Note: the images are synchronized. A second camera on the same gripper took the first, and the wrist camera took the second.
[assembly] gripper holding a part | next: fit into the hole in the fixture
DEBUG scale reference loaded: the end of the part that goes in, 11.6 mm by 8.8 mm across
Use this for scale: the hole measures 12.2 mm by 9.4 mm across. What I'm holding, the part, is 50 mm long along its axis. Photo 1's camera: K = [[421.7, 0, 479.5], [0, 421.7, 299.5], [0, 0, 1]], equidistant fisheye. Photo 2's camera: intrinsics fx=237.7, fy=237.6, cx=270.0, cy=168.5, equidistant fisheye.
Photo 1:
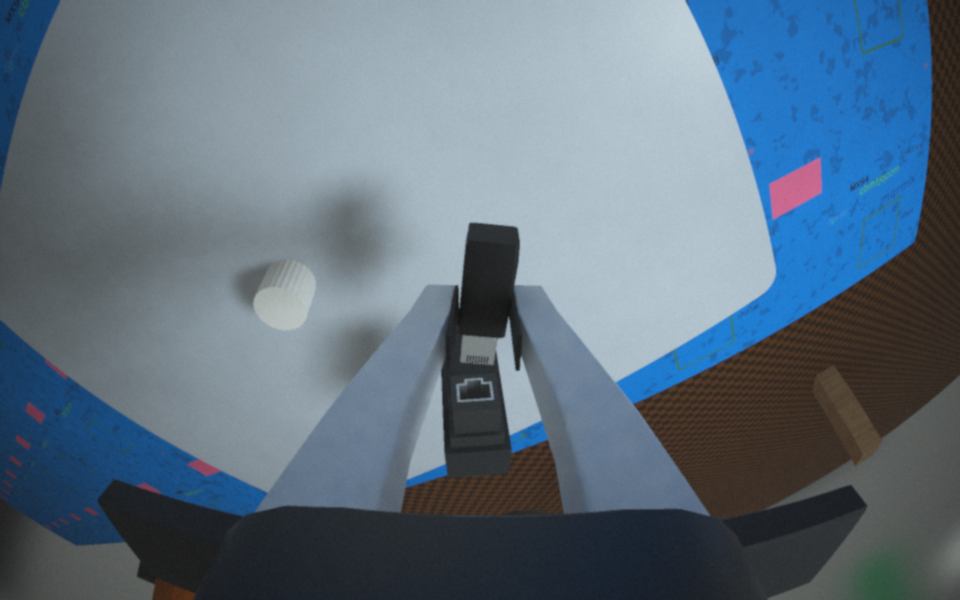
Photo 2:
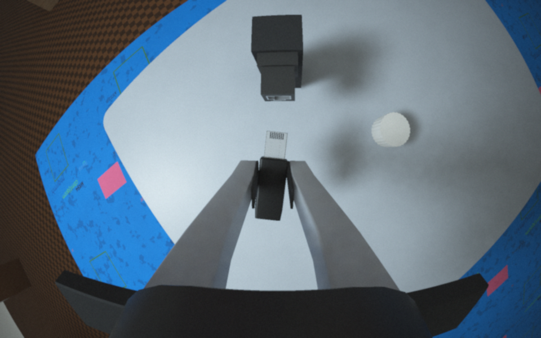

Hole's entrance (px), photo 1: (474, 391)
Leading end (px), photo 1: (476, 357)
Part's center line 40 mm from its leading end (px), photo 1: (490, 261)
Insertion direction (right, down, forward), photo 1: [0.00, 0.76, 0.65]
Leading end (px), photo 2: (277, 132)
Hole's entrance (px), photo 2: (278, 97)
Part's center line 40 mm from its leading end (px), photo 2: (269, 200)
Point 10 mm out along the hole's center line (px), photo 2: (278, 114)
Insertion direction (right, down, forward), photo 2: [0.01, -1.00, -0.07]
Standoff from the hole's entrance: 19.7 mm
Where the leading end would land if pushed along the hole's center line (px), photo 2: (277, 97)
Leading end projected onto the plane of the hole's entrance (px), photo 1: (477, 391)

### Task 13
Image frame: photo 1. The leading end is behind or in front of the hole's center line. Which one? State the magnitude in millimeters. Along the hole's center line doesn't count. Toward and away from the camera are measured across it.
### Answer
Behind, 0.3 mm

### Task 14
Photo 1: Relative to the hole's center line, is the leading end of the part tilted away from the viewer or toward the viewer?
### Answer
Toward

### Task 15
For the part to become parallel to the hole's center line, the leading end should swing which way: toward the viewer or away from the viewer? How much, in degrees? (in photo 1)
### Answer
Away, 3 degrees

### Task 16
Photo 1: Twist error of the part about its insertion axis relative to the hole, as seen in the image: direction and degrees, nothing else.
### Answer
clockwise 6°

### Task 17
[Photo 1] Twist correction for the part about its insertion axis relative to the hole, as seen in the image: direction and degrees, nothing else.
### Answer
counterclockwise 6°

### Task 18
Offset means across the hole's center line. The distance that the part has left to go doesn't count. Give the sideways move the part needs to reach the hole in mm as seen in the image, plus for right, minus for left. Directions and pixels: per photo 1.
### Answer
-0.9 mm

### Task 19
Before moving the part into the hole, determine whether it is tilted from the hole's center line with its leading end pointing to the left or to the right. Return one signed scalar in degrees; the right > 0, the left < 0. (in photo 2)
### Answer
+6

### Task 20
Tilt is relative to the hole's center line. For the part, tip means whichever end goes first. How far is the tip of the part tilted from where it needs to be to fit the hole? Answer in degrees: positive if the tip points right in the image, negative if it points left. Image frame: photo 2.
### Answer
+6°

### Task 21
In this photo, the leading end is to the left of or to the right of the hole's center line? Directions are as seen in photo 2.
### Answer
Left

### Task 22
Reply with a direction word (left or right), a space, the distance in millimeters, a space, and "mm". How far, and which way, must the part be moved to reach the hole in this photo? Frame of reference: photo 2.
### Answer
right 0.9 mm
